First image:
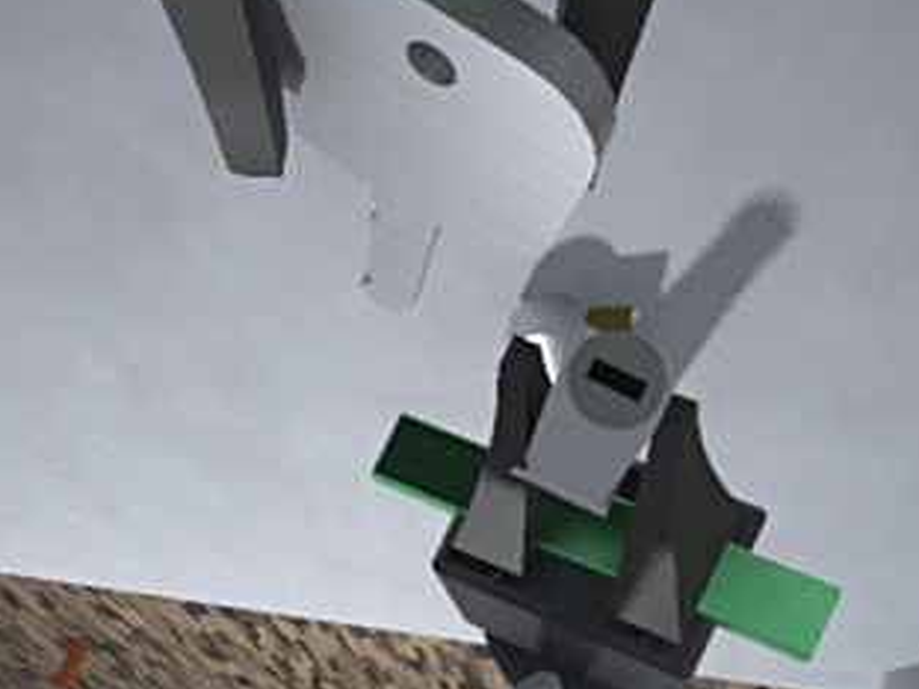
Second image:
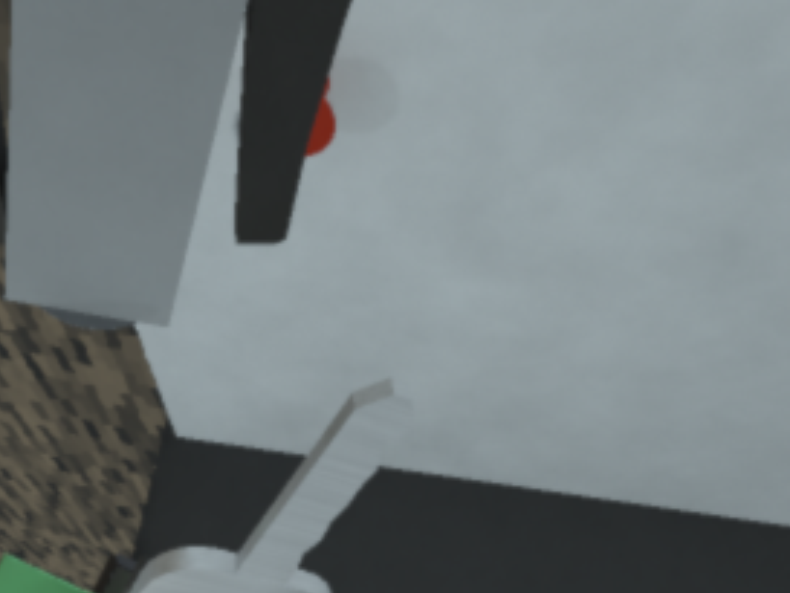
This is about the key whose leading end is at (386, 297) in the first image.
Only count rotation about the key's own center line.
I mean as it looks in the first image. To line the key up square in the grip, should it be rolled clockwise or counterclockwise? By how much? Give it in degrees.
23° counterclockwise
